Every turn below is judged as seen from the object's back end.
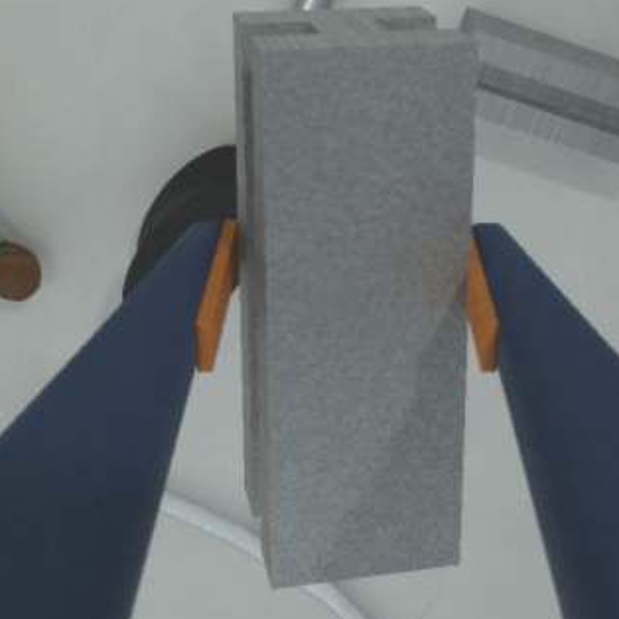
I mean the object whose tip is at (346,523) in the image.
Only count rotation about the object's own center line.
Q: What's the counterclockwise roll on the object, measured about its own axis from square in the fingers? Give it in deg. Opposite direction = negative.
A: 12
